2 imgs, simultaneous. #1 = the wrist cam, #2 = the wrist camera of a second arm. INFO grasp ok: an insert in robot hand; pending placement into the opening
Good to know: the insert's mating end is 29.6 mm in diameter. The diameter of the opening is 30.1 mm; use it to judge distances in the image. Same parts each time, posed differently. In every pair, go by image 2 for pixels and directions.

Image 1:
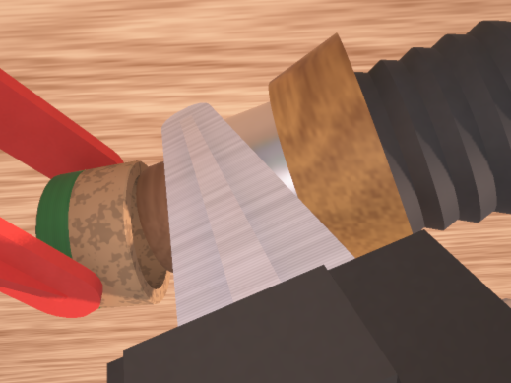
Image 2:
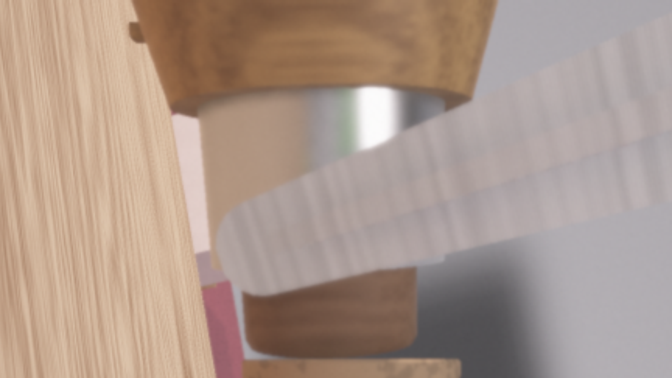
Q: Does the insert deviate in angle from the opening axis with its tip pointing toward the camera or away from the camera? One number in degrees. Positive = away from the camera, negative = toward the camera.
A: +11
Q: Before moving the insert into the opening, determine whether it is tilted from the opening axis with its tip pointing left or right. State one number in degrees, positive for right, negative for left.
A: +2
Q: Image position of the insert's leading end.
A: [331, 342]
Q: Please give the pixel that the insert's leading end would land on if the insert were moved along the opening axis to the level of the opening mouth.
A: [331, 359]

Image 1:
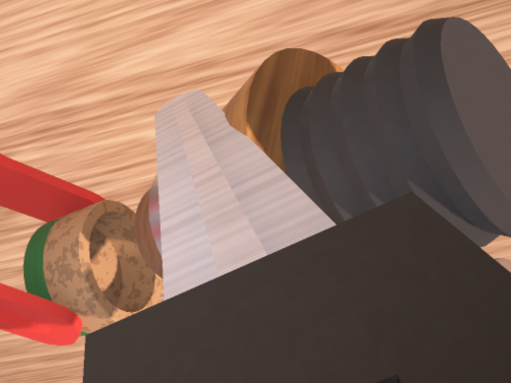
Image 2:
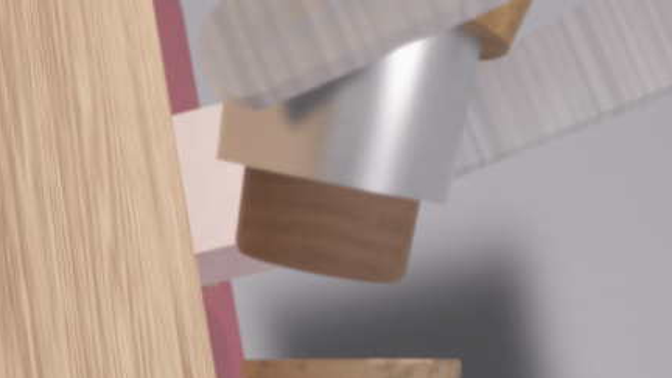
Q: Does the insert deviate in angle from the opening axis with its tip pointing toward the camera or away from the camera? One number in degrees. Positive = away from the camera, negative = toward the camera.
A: +13
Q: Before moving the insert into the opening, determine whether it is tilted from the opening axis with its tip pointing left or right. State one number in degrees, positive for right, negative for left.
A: -10
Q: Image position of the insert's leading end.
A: [320, 264]
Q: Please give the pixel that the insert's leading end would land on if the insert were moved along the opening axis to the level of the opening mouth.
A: [320, 359]

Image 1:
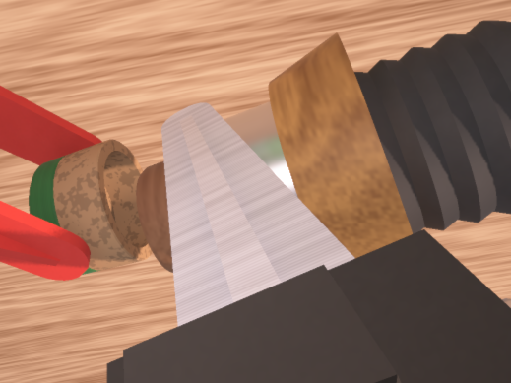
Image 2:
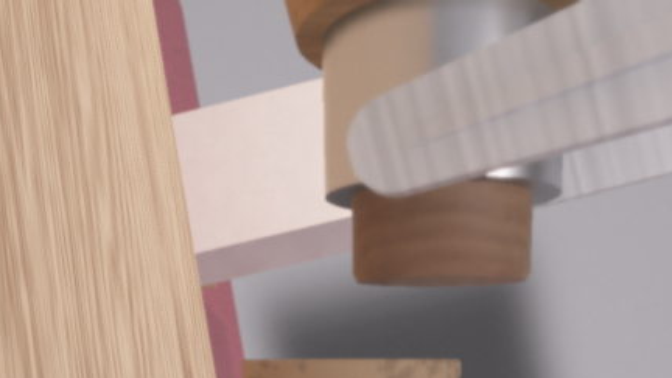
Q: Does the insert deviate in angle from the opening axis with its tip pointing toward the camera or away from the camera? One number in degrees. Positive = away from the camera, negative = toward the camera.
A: +2
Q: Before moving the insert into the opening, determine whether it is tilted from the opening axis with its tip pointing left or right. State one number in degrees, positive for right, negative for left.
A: 0
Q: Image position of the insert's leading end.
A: [440, 282]
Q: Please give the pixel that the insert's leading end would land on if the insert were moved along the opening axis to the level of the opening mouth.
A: [439, 359]

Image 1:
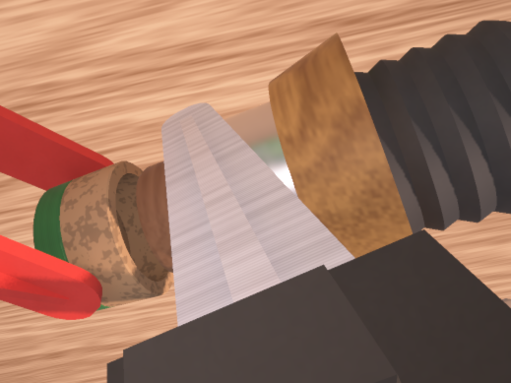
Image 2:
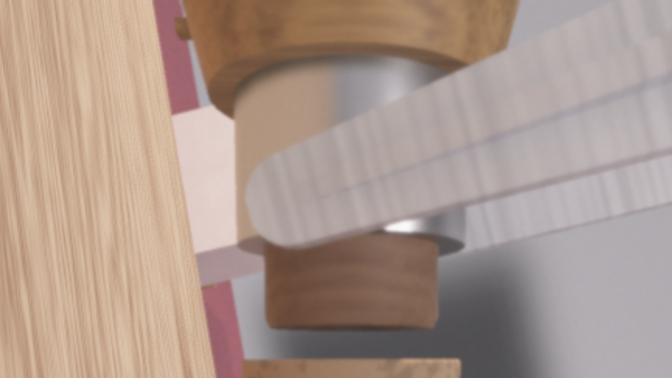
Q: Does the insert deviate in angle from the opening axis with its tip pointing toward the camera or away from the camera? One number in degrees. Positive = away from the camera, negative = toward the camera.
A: 0
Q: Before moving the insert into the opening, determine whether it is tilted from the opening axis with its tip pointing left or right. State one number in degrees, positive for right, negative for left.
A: 0
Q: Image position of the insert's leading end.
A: [351, 328]
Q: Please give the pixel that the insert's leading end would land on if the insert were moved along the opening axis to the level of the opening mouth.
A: [351, 359]

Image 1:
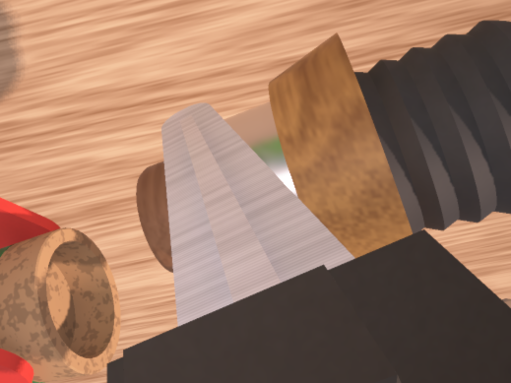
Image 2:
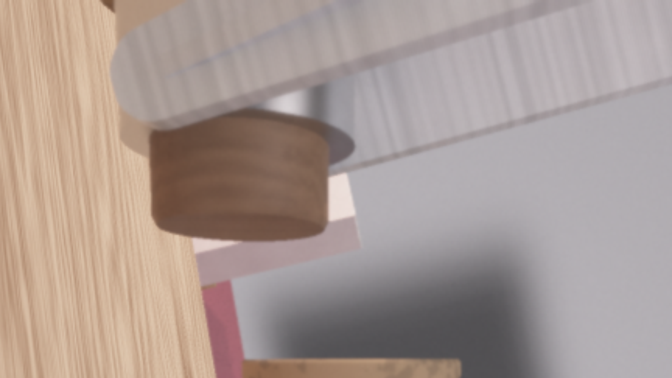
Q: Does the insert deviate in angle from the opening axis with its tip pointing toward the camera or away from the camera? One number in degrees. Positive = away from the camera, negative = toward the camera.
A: 0
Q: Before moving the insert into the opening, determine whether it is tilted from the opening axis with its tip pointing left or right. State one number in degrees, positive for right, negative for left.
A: 0
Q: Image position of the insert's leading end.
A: [241, 228]
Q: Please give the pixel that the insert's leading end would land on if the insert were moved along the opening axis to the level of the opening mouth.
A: [244, 359]

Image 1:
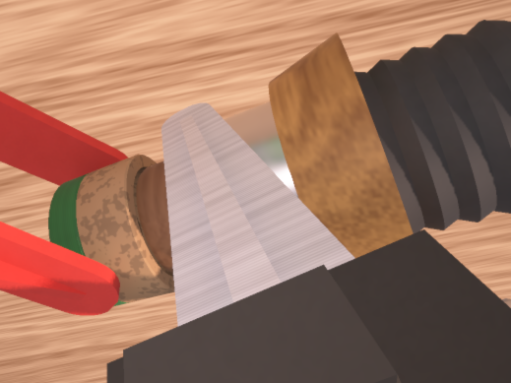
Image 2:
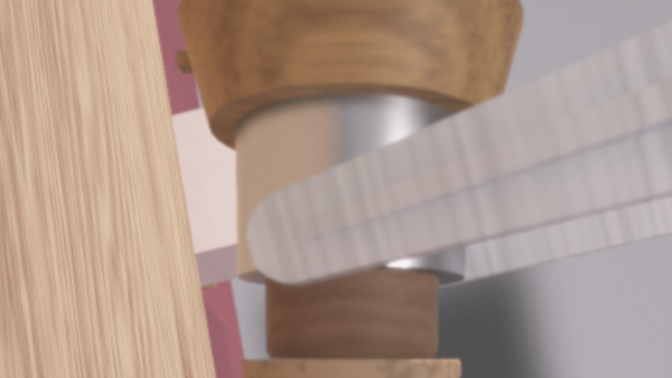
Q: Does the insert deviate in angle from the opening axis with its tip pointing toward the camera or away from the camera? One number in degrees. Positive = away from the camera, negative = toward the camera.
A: 0
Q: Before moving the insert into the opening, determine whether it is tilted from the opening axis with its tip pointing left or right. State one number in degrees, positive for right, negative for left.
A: 0
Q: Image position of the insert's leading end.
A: [351, 358]
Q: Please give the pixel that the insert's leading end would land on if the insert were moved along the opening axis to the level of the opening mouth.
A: [351, 359]
